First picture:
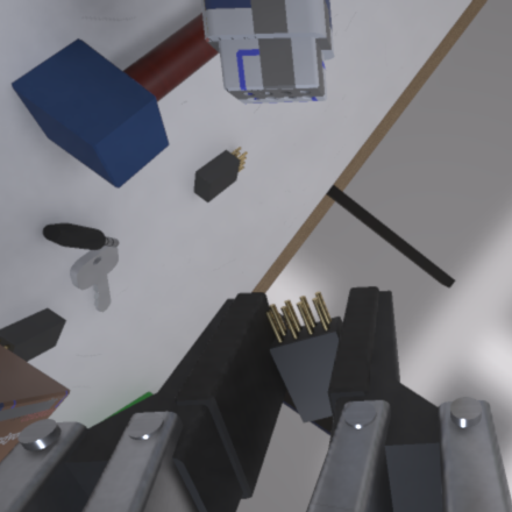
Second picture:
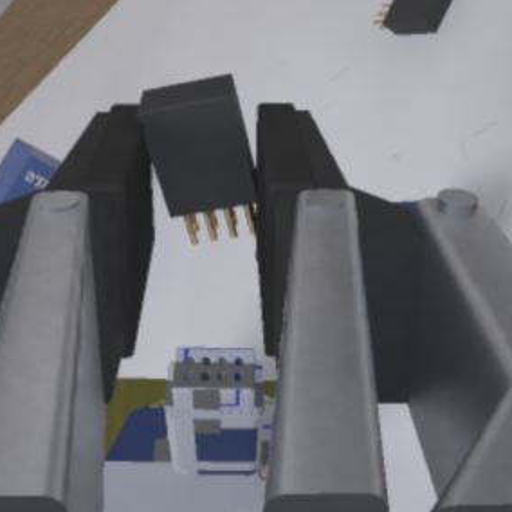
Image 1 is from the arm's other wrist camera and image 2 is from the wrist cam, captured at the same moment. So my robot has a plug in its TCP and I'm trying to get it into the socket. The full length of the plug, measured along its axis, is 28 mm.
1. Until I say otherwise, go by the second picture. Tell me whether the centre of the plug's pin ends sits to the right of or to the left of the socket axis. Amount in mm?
2.6 mm right
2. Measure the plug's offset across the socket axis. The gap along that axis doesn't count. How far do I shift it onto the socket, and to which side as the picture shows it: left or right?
2.6 mm to the left
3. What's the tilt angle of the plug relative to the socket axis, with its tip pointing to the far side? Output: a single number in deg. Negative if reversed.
-14
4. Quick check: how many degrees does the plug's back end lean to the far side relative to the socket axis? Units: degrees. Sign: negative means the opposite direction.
+14
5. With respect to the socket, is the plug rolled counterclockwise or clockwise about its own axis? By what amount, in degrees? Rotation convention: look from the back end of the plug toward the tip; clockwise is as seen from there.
1° counterclockwise
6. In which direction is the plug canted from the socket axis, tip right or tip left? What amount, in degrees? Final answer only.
12° right
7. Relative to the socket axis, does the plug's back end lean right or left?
Left
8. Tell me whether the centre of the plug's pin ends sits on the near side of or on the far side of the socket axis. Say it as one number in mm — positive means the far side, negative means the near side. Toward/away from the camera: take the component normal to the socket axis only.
+4.2
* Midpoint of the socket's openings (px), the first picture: [278, 96]
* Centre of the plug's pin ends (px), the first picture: [293, 301]
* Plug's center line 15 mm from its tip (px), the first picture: [317, 360]
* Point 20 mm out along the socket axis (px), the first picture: [289, 203]
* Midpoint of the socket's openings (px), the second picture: [214, 368]
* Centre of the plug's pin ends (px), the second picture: [224, 231]
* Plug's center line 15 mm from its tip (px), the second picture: [204, 160]
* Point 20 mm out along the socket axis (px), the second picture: [212, 316]
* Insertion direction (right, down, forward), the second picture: [0.00, 0.72, 0.70]
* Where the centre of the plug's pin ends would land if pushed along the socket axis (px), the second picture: [226, 349]
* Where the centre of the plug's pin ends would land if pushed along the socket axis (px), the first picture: [272, 102]
